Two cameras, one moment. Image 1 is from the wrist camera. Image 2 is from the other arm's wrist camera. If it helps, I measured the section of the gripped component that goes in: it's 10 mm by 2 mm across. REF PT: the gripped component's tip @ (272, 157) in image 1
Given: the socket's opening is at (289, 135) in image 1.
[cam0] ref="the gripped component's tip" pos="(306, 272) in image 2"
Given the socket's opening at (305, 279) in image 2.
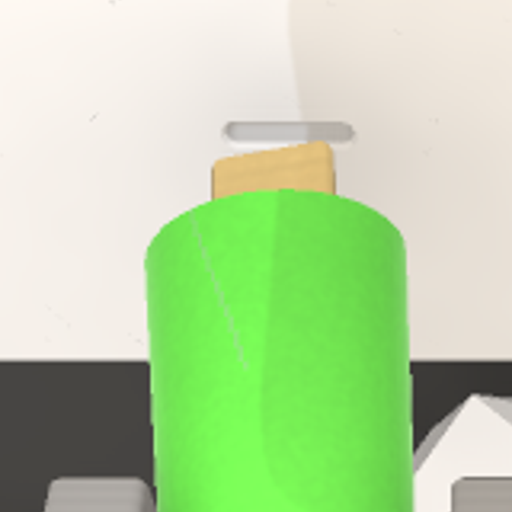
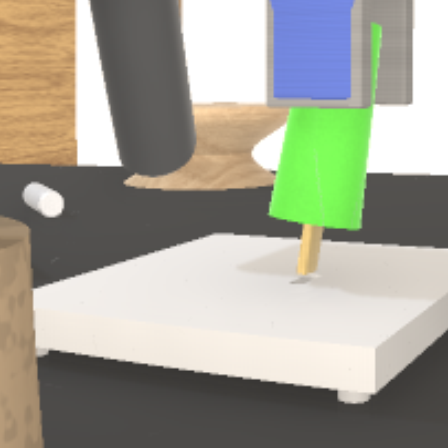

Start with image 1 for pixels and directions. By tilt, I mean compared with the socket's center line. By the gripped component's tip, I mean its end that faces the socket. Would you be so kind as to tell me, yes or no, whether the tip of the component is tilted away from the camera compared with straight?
No
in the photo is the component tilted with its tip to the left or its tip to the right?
left
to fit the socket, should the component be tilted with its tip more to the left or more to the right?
right
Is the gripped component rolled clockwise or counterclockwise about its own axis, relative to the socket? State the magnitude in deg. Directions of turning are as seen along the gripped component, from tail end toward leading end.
8° counterclockwise
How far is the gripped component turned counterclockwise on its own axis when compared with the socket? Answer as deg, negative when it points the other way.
8
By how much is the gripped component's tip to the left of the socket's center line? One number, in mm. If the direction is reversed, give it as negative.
1
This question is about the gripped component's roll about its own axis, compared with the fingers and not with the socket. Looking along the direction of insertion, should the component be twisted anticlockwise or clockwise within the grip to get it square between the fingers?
clockwise
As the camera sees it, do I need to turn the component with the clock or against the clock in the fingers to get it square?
with
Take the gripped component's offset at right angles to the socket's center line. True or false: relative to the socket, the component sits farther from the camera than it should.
True
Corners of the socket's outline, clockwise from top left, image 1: (223, 125), (350, 125), (353, 146), (228, 146)
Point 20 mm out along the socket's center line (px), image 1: (263, 328)
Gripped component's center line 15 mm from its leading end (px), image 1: (279, 312)
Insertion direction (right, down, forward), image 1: [0.00, -0.80, 0.60]
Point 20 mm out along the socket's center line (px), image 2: (305, 180)
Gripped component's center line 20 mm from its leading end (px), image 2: (321, 173)
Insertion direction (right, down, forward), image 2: [0.00, 0.99, 0.12]
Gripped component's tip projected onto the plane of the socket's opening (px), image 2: (306, 280)
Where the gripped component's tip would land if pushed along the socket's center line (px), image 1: (274, 142)
